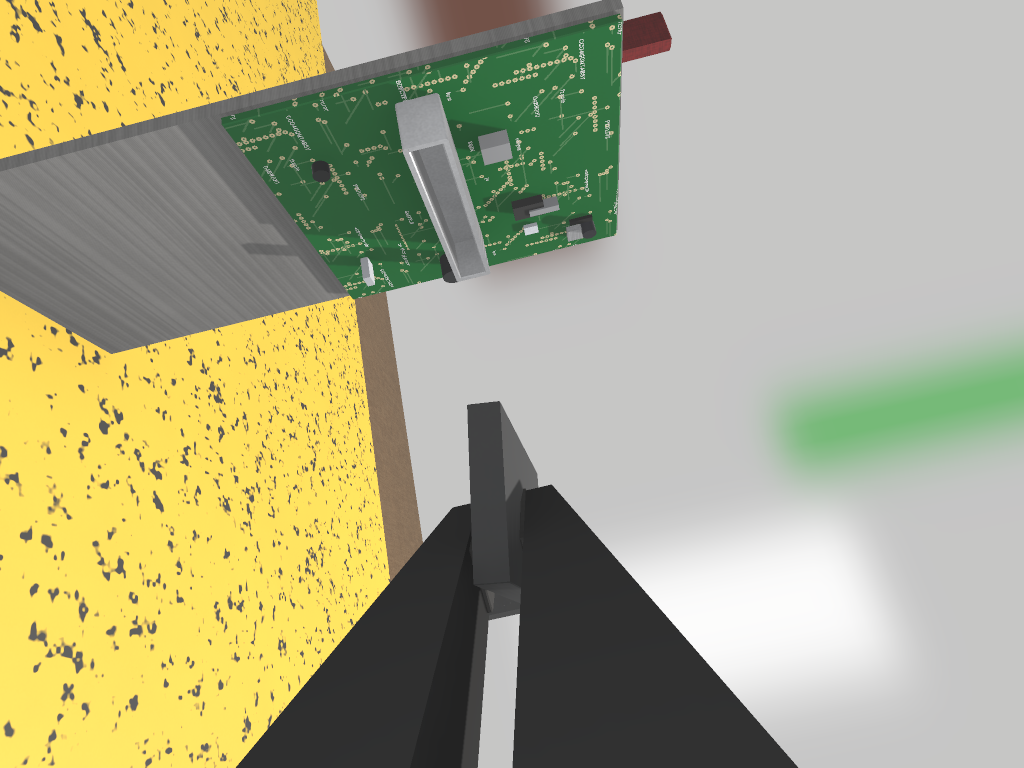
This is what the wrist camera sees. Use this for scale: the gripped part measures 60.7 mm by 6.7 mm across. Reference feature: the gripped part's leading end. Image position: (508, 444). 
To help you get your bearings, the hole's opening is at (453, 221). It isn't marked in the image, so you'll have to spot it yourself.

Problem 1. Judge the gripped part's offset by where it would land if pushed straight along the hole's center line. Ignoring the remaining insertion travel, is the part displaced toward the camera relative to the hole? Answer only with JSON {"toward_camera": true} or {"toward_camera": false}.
{"toward_camera": true}

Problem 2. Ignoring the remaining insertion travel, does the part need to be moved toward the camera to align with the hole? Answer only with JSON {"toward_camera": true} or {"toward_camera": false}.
{"toward_camera": false}

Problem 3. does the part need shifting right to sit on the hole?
no

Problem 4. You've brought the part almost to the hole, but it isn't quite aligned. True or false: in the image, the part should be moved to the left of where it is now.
True

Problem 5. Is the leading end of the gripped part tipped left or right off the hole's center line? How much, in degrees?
right, 8°

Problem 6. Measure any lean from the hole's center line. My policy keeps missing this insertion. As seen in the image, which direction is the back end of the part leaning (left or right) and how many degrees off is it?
Left, 8 degrees

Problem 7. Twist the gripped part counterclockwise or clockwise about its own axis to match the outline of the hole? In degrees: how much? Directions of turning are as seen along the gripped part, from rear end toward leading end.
clockwise, 1°

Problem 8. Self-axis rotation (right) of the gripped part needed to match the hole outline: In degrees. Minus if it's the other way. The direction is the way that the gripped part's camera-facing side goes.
1
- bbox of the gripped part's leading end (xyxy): [467, 400, 537, 475]
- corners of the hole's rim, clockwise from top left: (410, 152), (442, 144), (484, 272), (461, 278)
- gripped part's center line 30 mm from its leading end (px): (515, 572)
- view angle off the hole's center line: 54°
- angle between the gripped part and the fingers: 56°
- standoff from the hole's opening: 71 mm
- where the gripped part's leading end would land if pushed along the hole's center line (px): (459, 207)
